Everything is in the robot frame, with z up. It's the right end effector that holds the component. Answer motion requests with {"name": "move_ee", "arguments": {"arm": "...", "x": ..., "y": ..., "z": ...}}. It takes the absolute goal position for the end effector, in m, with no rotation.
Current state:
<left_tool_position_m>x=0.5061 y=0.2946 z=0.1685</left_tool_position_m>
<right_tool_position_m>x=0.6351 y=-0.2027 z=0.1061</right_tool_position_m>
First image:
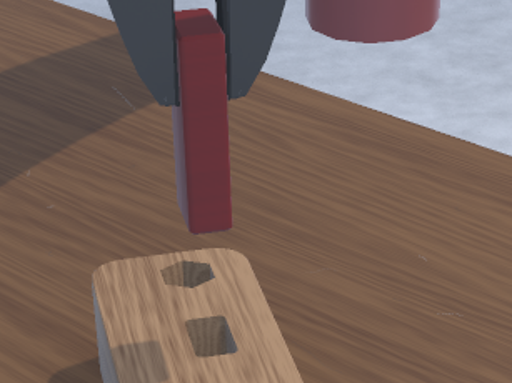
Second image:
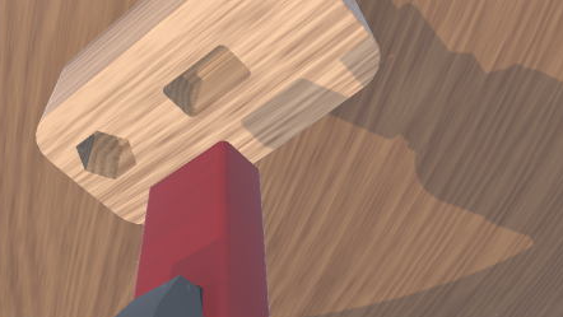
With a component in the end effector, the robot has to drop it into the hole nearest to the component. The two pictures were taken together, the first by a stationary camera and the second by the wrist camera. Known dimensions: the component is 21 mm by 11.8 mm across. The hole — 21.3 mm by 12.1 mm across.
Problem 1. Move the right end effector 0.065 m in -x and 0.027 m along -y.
{"name": "move_ee", "arguments": {"arm": "right", "x": 0.5701, "y": -0.2297, "z": 0.1061}}
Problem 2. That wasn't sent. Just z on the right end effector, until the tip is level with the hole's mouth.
{"name": "move_ee", "arguments": {"arm": "right", "x": 0.6351, "y": -0.2027, "z": 0.0681}}
